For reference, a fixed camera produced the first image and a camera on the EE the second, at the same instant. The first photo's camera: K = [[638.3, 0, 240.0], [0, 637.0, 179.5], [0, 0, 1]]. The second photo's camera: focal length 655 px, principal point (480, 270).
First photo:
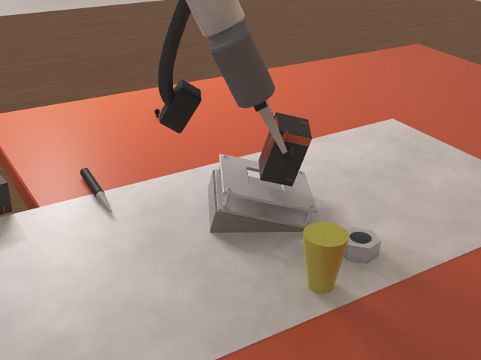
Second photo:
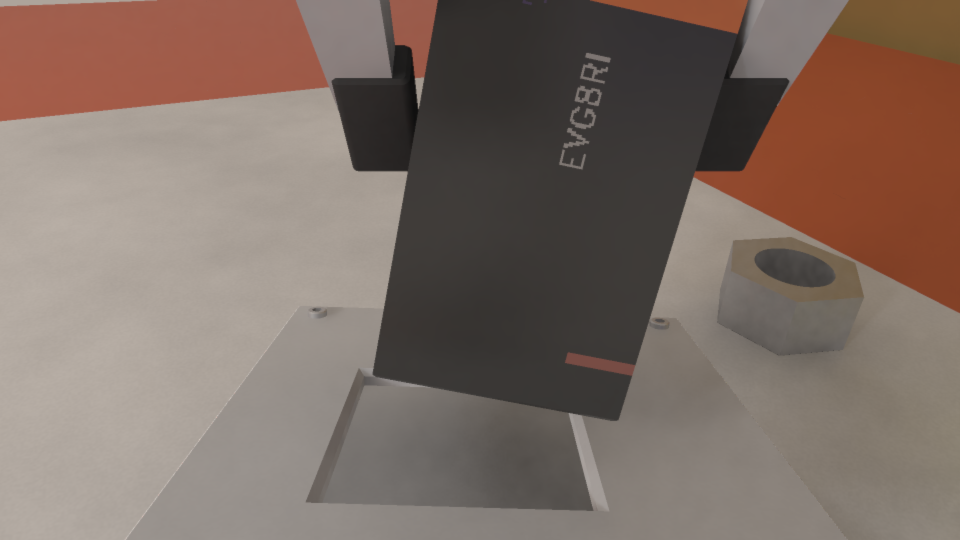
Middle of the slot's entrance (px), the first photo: (265, 178)
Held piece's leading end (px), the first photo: (275, 173)
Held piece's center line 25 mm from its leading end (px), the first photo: (282, 154)
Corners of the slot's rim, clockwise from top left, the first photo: (247, 167), (279, 174), (283, 190), (249, 183)
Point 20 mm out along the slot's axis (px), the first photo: (270, 161)
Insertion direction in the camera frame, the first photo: [-0.26, 0.86, 0.43]
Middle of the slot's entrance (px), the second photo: (461, 426)
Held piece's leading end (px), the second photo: (493, 348)
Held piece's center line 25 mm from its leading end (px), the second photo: (529, 194)
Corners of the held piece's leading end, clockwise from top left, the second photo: (403, 294), (578, 328), (612, 421), (376, 377)
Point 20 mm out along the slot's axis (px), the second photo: (465, 302)
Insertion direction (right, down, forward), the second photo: [-0.03, 0.95, 0.30]
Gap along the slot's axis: 9.7 mm
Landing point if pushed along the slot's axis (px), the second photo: (491, 404)
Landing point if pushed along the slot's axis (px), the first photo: (272, 181)

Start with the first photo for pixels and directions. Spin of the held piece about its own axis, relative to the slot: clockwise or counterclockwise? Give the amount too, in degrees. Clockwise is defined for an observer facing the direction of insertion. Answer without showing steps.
0 degrees

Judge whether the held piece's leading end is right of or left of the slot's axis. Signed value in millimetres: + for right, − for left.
7.9

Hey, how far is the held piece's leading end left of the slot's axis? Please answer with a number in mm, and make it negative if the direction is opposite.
-7.9

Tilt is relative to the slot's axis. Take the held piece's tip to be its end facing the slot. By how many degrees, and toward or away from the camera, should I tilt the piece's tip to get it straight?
10 degrees, toward the camera.

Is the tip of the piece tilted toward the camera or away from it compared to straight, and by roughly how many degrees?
Away from the camera, 10°

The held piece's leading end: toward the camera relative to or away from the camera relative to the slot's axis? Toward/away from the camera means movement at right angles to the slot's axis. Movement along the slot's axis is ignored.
Toward

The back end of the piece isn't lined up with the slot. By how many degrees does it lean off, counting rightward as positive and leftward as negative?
+2°

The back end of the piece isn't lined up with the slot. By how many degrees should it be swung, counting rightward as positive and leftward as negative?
-2°

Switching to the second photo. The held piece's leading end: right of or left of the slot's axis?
Right

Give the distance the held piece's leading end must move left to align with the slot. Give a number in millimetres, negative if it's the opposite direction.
4.4

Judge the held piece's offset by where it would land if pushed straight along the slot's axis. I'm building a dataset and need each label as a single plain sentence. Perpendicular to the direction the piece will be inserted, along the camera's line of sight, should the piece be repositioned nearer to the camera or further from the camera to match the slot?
It should be repositioned nearer to the camera.

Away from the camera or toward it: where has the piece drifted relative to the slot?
Away from it
